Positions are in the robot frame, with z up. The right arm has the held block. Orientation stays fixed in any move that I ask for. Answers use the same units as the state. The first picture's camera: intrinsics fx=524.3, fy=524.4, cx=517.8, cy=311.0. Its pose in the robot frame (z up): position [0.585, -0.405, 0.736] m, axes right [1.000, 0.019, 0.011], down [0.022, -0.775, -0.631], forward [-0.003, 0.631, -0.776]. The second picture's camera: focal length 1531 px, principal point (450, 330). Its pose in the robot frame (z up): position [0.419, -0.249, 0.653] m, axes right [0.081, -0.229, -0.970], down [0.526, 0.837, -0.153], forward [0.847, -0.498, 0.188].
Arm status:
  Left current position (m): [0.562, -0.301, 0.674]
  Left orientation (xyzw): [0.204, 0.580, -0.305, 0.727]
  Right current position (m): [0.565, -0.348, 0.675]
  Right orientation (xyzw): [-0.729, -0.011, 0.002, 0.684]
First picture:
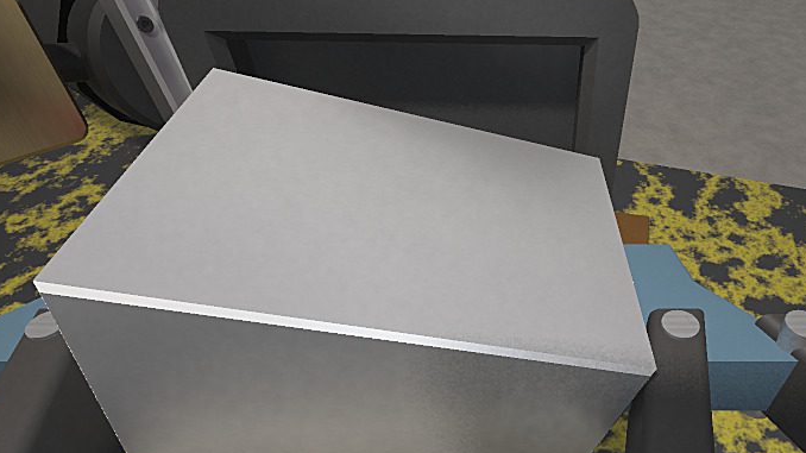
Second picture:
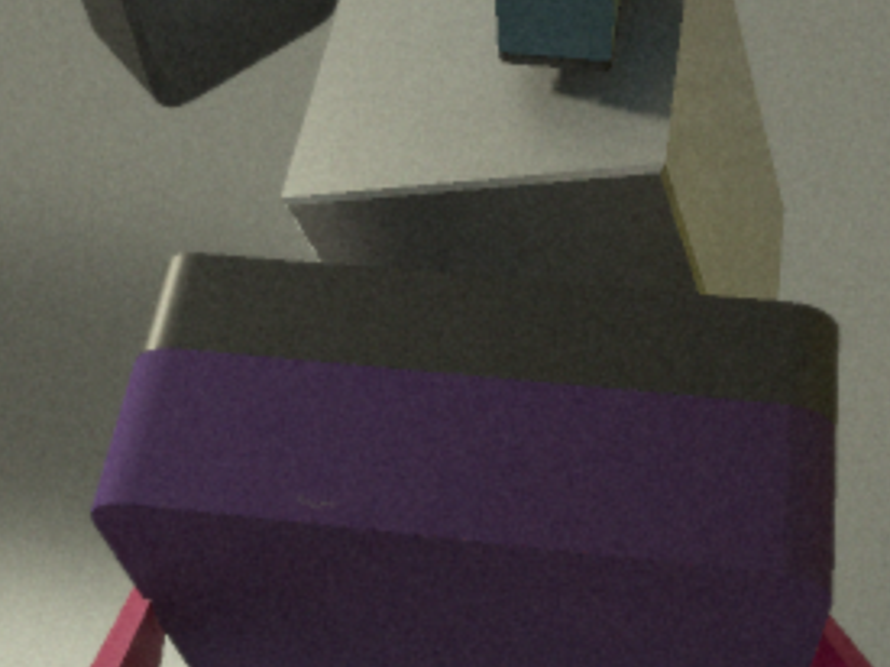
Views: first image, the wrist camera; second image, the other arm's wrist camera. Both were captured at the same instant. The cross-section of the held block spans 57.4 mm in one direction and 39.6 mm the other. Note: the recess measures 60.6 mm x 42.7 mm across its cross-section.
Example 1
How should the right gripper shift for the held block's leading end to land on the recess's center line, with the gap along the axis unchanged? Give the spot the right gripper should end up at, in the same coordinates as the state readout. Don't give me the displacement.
[0.565, -0.348, 0.677]
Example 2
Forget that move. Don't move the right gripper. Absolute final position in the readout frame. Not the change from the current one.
[0.565, -0.348, 0.675]
